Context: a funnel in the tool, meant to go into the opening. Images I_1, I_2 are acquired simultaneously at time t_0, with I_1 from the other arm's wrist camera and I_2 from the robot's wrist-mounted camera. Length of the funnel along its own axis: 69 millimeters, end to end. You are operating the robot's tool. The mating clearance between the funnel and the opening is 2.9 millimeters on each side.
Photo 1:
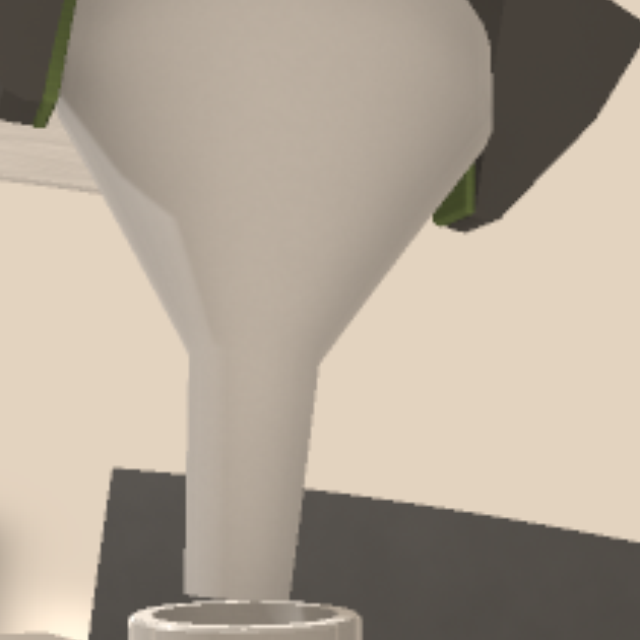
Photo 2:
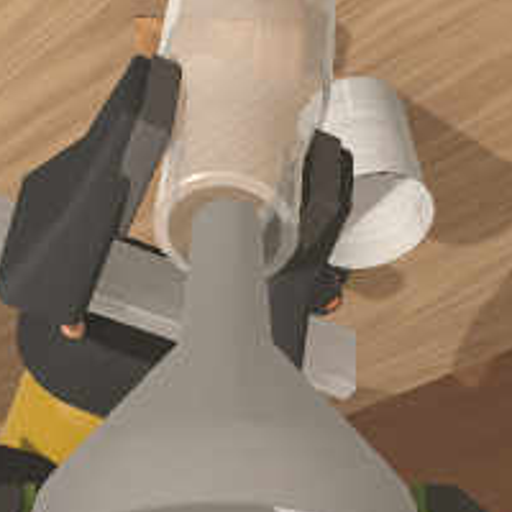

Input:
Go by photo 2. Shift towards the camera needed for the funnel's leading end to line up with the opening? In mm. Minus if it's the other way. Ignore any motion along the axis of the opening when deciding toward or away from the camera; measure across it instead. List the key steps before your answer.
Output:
Photo 2: tip at (226, 226), opening at (225, 233)
Photo 1: tip at (236, 596), opening at (244, 612)
Let g be the gap along the axis, d the offset away from photo 2's camera, and s the offset to the right in photo 2
s ≈ 0.0 mm
In photo 2 it looks -1.1 mm out along the axis: 0.69 g + 0.72 d = -1.1
In photo 1 it looks 1.8 mm out along the axis: 0.99 g - 0.12 d + 0.04 s = 1.8
Solving: g = 1.5 mm, d = -2.9 mm
Answer: -2.9

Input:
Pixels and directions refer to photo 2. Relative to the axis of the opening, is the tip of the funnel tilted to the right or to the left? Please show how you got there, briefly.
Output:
Tip at (226, 226)
50 mm back along its center line: (225, 477)
If it were straight, that would be at (196, 475)
The difference has a component of 28.8 px to the right
At about 6.91 px/mm, that's 28.8 / 6.91 = 4.2 mm
Its rear end leans asin(4.2 / 50) = 5° that way, so its tip points to the left
Answer: left
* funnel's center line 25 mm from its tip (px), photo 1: (252, 378)
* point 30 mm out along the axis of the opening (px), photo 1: (243, 341)
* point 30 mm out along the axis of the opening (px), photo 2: (209, 370)
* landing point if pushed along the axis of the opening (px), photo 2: (227, 220)
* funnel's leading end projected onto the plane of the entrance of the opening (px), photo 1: (236, 609)
